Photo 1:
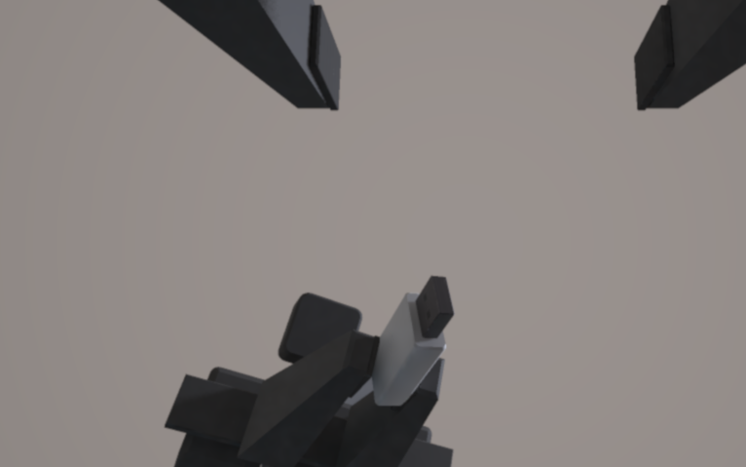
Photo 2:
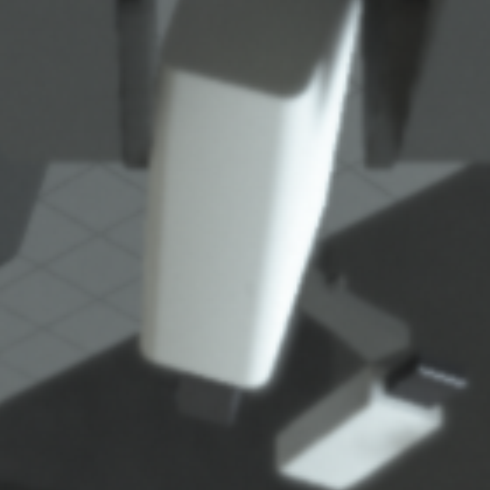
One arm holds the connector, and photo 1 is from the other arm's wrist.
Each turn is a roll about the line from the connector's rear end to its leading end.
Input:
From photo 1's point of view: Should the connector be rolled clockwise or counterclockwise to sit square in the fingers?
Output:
Clockwise

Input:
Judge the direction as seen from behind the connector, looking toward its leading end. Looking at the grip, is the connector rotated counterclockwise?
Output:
No

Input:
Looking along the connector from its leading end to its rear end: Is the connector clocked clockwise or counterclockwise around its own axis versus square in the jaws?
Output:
Counterclockwise
